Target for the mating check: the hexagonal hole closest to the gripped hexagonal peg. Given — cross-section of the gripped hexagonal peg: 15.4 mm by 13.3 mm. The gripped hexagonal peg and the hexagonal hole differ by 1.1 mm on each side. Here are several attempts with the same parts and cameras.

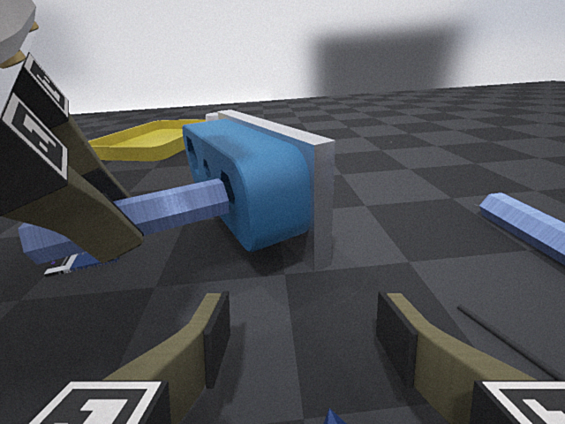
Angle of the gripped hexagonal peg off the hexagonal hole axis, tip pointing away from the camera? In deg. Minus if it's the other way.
-2
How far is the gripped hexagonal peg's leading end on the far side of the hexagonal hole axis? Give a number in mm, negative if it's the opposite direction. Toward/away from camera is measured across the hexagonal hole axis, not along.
1.2
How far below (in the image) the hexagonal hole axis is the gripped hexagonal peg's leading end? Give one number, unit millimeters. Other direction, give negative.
1.9
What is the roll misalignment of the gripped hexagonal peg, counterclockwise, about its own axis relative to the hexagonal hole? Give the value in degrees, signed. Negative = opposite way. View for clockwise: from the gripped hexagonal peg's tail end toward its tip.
5
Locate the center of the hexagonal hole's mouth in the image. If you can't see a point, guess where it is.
(227, 189)
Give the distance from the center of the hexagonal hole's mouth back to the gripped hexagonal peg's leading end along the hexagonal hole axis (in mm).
1.9

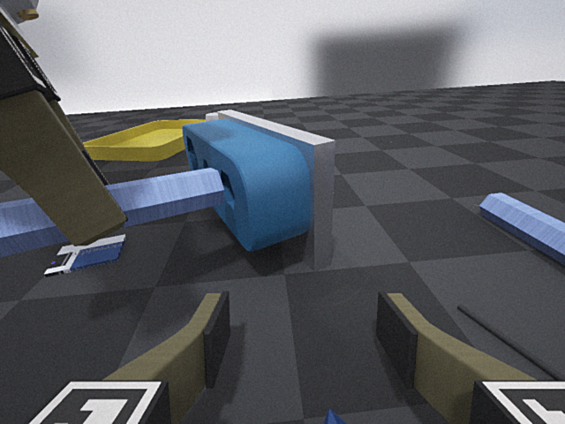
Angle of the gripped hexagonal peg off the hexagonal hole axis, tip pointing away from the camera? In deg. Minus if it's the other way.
5
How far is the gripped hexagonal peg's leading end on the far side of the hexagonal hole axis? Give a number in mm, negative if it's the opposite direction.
-4.3
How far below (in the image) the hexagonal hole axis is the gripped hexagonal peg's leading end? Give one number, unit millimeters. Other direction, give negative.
-2.6
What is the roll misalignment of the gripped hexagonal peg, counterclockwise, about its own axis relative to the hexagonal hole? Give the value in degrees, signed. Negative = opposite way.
6
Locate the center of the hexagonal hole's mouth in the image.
(227, 189)
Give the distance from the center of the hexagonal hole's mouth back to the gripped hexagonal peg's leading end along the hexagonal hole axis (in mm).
4.8

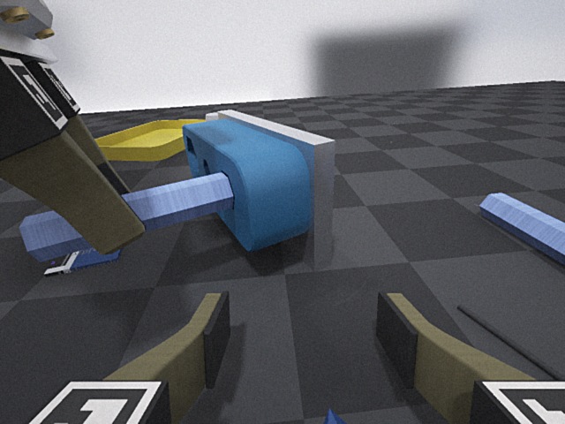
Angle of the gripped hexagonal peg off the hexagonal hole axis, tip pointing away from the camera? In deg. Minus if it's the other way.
0
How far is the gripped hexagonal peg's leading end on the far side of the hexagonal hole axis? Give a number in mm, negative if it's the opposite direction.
0.0
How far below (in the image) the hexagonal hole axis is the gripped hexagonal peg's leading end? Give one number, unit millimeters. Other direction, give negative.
0.0
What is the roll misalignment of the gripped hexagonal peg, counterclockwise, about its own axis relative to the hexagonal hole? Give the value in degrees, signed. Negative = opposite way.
0
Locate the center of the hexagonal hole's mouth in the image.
(227, 189)
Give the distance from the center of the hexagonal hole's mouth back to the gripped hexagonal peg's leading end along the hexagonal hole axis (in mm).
0.1
